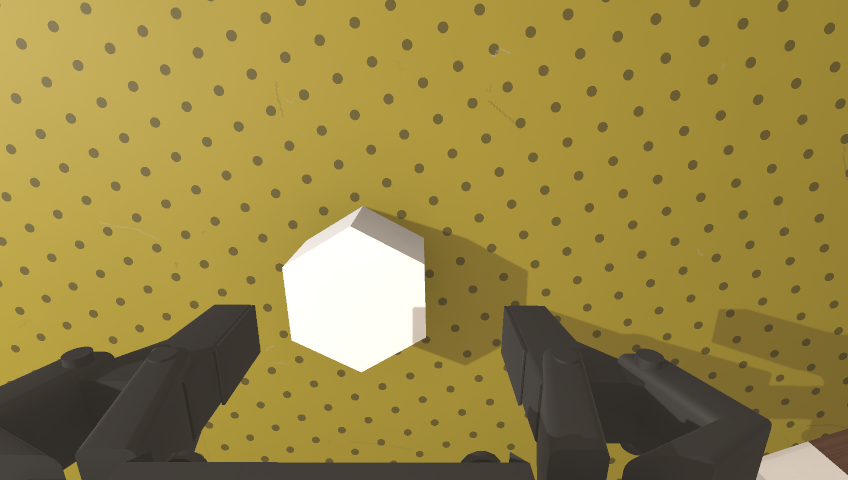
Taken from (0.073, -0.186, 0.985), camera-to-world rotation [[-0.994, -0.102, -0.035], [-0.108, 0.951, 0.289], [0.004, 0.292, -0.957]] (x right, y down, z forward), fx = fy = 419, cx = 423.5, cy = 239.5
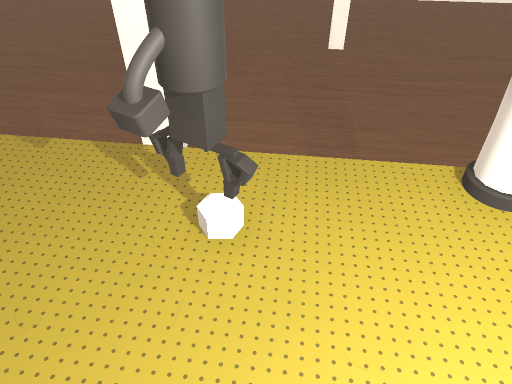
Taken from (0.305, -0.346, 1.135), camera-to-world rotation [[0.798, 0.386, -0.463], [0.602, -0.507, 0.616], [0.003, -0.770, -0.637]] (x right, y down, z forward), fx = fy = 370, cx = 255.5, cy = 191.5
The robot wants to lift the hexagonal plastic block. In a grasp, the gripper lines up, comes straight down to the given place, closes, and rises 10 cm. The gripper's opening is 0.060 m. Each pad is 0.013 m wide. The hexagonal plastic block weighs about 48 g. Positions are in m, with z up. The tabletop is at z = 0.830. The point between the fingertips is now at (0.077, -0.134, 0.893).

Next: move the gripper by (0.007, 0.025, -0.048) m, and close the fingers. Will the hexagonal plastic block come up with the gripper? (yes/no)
yes

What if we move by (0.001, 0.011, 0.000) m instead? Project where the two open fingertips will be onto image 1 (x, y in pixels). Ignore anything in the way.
(255, 366) and (492, 367)

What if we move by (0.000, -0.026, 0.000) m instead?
(257, 225) and (521, 226)

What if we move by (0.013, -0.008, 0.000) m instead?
(201, 295) and (452, 296)

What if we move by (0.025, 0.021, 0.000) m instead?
(159, 392) and (392, 392)
